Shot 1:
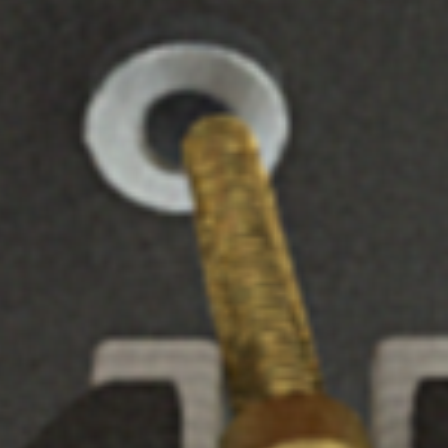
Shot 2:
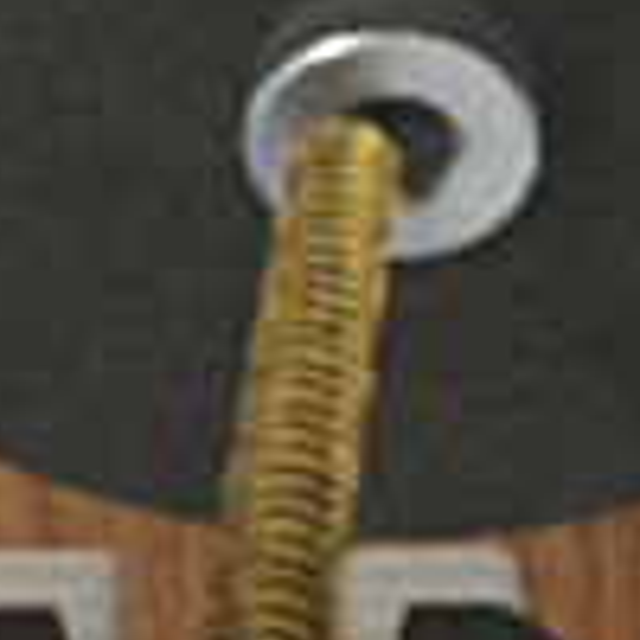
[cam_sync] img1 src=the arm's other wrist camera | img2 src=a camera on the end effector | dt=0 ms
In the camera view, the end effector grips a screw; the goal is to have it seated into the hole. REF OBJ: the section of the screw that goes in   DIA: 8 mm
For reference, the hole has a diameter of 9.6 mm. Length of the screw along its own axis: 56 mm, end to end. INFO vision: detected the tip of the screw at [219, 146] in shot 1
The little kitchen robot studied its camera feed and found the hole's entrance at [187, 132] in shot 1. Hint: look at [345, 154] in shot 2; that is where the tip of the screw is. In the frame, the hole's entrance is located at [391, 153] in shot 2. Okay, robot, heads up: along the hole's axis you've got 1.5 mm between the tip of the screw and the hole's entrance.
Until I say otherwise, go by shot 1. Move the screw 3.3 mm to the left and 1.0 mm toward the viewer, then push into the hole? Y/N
No. Tilt the screw's tail end 4.8° to the left and 5.0° away from the viewer, pivoting on its tip. Then make that move, and slide it straight in.

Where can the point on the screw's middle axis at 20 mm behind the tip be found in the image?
[243, 250]

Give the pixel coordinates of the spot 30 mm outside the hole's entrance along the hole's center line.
[192, 321]

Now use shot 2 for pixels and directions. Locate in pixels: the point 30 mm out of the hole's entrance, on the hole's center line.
[383, 471]

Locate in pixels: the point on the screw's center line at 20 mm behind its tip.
[309, 374]

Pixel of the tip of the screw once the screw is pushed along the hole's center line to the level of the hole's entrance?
[346, 141]

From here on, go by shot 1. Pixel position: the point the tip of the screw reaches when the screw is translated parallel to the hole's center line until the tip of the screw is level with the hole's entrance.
[218, 138]

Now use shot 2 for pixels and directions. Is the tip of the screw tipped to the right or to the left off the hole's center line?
Right

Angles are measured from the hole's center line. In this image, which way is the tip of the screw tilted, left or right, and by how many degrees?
Right, 4.7 degrees
